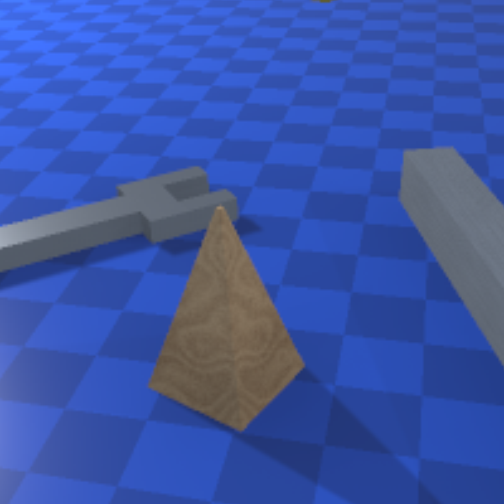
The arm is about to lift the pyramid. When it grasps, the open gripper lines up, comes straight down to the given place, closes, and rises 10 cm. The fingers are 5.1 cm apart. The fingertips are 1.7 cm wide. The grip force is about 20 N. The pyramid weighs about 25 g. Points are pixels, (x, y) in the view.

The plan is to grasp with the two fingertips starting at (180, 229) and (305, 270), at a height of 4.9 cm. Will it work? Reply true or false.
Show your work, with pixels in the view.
Way in: clear.
The fingers overlap it by 1.8 cm from their tips.
Width at the pads: 1.2 cm
Once gripped, the pads press on it about 15° from head-on.
Weight: about 25 g
Center of mass: (225, 336), 0.4 cm horizontally from the middle of where it's gripped
The pads can hold that.
Answer: true
